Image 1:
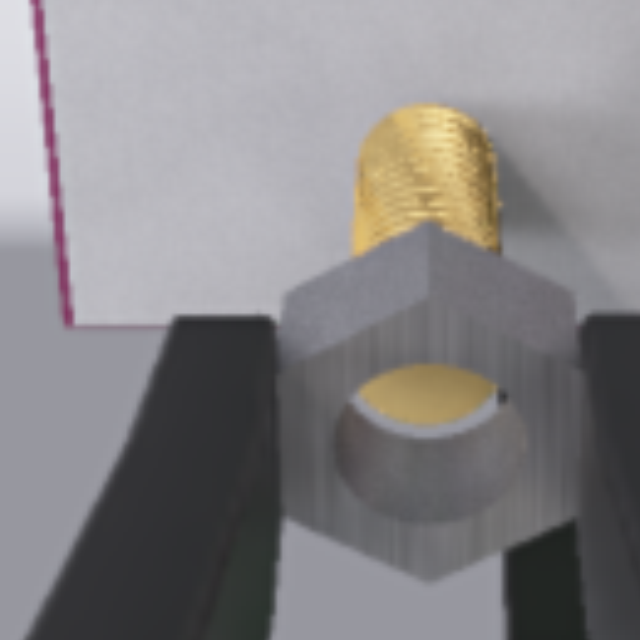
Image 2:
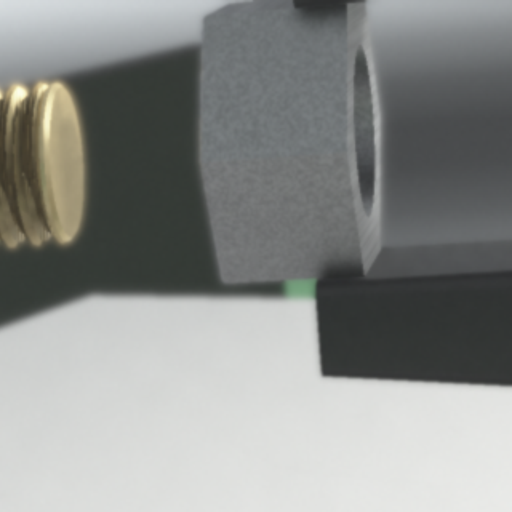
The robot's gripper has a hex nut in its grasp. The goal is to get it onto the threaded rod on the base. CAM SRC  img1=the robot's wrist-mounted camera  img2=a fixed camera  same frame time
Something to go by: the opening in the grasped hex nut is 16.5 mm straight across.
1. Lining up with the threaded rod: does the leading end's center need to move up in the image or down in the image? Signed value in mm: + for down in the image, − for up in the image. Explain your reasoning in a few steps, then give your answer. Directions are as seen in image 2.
Leading end at (223, 141), threaded rod at (67, 162)
Gap along the axis ≈ 13.7 mm
Pushed straight on, it lands at (85, 152)
Its miss has a component of 8.5 px up in the image
Scale that way ≈ 10.28 px/mm
Offset = 8.5 / 10.28 = 0.8 mm
=> 0.8
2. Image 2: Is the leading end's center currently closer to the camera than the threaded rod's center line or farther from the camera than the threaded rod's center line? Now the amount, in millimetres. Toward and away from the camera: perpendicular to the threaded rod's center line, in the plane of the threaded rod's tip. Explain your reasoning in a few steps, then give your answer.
Image 2: leading end at (223, 141), threaded rod at (67, 162)
Image 1: leading end at (428, 361), threaded rod at (426, 362)
Let g be the gap along the axis, d the offset away from image 2's camera, and s the offset downward in image 2
s ≈ -0.8 mm
In image 2 it looks 15.3 mm out along the axis: 0.97 g + 0.22 d = 15.3
In image 1 it looks 0.0 mm out along the axis: 0.53 g - 0.84 d + 0.1 s = 0.0
Solving: g = 13.8 mm, d = 8.6 mm
=> 8.6 mm farther
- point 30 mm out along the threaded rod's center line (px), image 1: (426, 546)
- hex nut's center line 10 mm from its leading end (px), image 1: (429, 423)
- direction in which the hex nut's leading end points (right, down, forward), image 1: [0.02, -0.54, 0.84]
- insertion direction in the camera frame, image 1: [0.03, -0.54, 0.84]
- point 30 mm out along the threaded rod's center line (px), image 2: (383, 137)
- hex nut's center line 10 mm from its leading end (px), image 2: (326, 133)
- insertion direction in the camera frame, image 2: [-0.95, 0.04, 0.32]
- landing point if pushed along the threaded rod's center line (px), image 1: (428, 285)
